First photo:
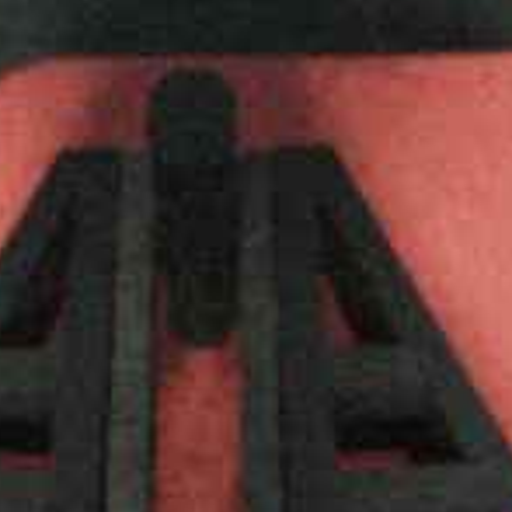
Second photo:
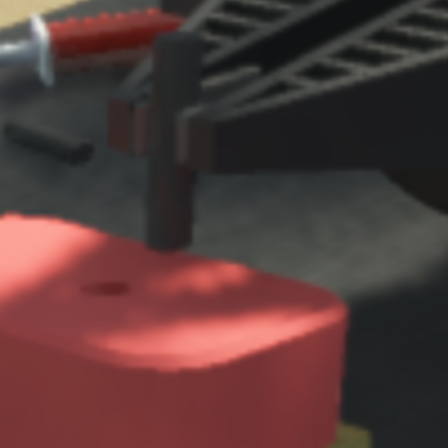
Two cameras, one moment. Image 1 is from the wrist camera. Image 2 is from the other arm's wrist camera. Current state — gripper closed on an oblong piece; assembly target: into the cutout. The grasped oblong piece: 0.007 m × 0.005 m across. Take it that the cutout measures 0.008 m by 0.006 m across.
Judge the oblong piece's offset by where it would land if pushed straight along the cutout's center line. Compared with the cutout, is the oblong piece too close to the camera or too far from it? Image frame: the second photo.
Too far
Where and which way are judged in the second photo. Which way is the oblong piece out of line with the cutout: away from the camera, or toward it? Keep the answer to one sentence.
It is out of line away from the camera.
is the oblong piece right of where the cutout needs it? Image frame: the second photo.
yes
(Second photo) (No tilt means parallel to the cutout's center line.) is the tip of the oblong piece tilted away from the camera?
yes
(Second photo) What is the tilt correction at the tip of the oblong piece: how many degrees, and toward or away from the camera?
3° toward the camera
